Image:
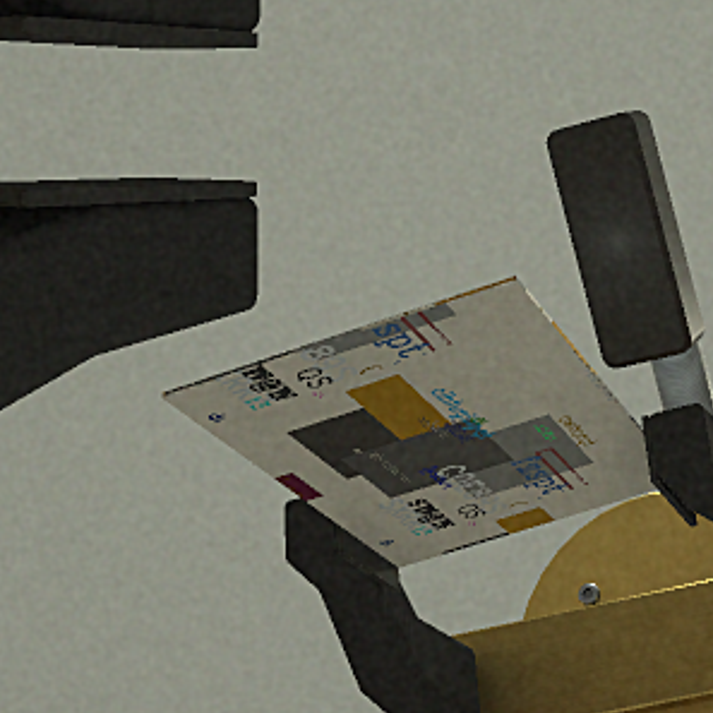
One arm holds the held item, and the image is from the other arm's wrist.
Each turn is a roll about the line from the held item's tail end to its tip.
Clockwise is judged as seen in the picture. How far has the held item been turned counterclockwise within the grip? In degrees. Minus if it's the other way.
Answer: 4
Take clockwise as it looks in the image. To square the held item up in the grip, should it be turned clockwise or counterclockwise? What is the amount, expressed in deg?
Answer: clockwise, 4 deg
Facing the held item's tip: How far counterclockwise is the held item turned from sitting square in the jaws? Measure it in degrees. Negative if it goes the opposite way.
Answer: 4
